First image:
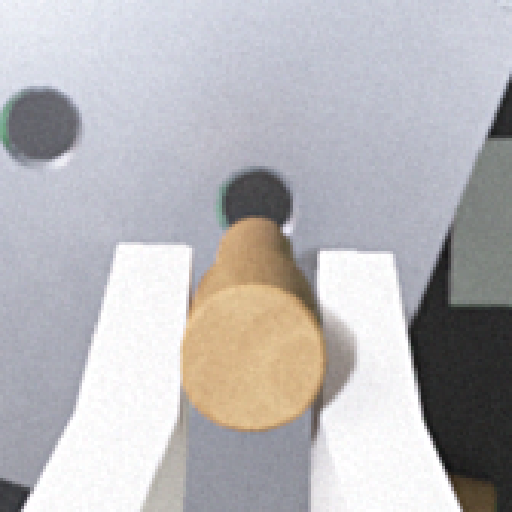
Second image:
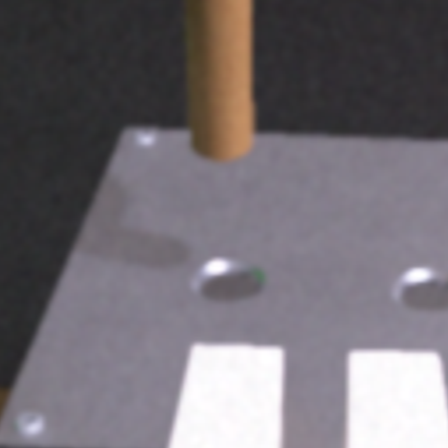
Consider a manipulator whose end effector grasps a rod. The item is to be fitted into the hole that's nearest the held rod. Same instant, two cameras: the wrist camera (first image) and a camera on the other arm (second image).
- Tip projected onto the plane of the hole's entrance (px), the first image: [257, 216]
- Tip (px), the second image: [221, 147]
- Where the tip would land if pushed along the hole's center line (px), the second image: [226, 276]
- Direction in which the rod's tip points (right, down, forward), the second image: [-0.04, 0.78, 0.63]
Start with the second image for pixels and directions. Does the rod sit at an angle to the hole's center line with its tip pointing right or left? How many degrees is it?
Left, 1°
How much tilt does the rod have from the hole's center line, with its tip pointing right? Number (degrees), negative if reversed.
-1
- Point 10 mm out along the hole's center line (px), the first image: [256, 218]
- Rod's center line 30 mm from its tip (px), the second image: [217, 10]
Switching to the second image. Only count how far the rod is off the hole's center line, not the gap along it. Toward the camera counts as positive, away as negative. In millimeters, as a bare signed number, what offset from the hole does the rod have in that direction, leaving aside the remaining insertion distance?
-2
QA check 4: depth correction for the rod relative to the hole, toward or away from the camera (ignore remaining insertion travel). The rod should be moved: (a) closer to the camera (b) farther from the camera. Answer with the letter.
a
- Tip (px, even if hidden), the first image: [255, 254]
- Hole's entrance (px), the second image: [228, 281]
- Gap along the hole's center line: 29 mm
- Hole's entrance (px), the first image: [257, 206]
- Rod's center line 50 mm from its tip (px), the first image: [254, 306]
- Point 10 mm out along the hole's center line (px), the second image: [226, 238]
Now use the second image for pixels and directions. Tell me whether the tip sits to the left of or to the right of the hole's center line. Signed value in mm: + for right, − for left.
0
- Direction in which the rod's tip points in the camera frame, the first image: [-0.03, -0.08, 1.00]
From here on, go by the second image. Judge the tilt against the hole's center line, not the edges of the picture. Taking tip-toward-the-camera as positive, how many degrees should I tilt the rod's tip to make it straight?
6 degrees
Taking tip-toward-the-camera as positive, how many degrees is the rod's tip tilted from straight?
-6 degrees
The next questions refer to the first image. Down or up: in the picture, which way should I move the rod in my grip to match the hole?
up
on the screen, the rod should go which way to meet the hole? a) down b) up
b
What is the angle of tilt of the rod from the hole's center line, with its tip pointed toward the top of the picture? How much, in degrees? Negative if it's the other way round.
-6
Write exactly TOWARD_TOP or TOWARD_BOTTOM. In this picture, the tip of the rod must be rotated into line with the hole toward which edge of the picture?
TOWARD_TOP
